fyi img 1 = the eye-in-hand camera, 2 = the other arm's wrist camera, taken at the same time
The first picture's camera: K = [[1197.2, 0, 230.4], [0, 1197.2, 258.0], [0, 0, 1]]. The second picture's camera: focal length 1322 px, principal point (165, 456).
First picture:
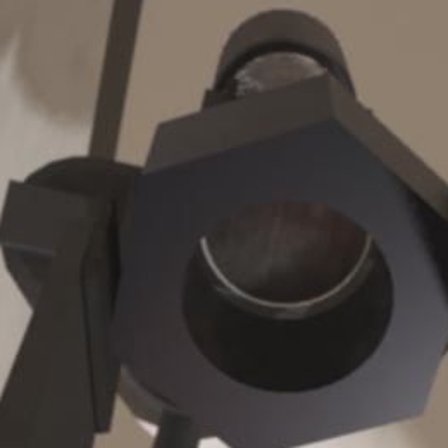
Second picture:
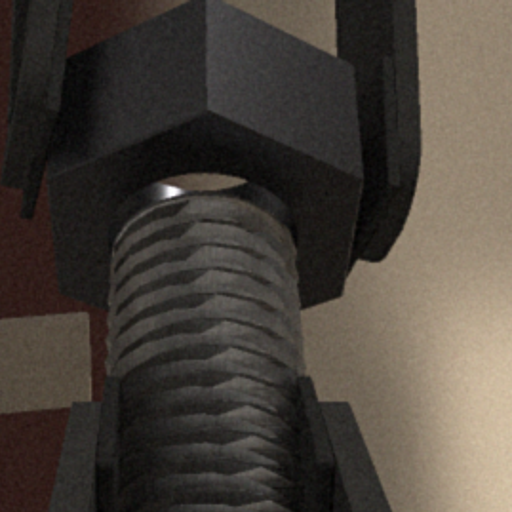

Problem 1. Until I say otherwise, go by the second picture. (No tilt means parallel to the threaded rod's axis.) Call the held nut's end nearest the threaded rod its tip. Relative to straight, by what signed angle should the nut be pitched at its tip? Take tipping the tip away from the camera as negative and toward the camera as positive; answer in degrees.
+3°
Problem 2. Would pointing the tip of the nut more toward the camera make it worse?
No
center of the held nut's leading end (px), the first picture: (285, 234)
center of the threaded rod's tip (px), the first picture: (285, 227)
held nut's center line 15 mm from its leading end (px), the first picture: (286, 280)
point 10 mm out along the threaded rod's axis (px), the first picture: (286, 252)
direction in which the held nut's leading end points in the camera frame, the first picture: [0.03, -0.39, 0.92]
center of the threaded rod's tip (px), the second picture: (202, 255)
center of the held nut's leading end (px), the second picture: (202, 241)
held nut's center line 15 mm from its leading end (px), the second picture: (202, 156)
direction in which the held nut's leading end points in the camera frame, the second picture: [-0.01, 0.85, -0.53]
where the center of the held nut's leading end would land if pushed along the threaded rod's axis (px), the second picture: (202, 254)
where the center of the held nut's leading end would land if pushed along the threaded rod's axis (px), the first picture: (285, 229)
